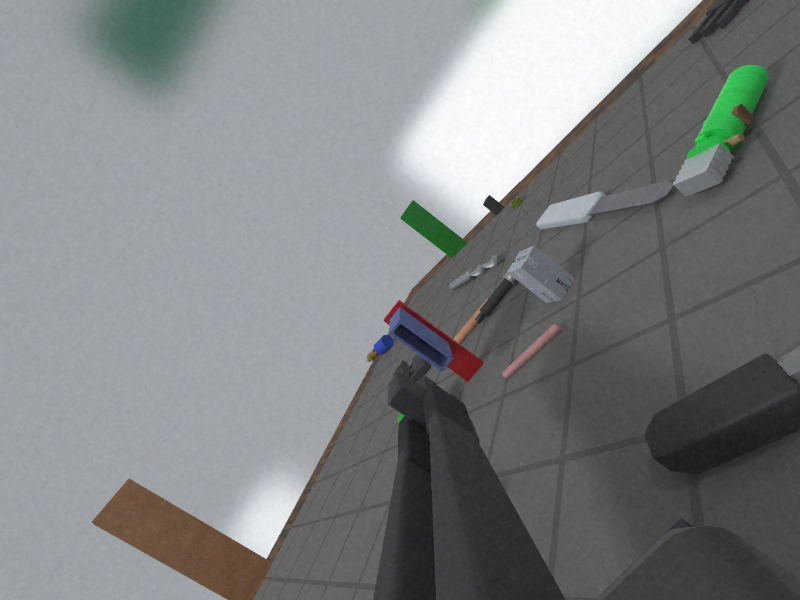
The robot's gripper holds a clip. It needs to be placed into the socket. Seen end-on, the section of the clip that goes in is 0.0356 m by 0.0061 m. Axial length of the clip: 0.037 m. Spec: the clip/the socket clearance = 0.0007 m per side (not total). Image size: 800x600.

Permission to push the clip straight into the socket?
Yes. It's lined up and straight, so slide it straight in.
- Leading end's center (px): (426, 383)
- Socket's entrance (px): (421, 346)
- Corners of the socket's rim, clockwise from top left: (400, 323), (449, 359), (441, 368), (392, 332)
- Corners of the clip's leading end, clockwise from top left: (402, 359), (457, 397), (449, 406), (394, 369)
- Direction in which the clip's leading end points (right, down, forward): [-0.02, -0.20, 0.98]
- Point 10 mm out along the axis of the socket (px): (422, 352)
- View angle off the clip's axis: 24°
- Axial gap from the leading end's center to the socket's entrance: 52.0 mm
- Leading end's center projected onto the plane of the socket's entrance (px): (420, 345)
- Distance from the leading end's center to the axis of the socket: 0.5 mm
